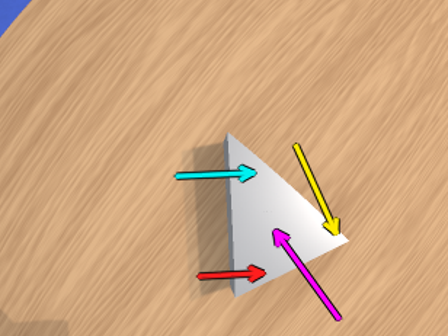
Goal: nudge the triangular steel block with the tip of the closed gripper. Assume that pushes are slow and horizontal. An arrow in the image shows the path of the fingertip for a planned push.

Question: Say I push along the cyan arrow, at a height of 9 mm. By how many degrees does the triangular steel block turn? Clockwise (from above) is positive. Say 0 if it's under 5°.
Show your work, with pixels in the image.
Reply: The push goes from (177, 176) to (252, 172).
In the image, it goes mostly right.
The center of mass is at (267, 222).
The push's line passes above the center of mass.
Pushing right, above the center of mass, turns it clockwise.
Answer: 33
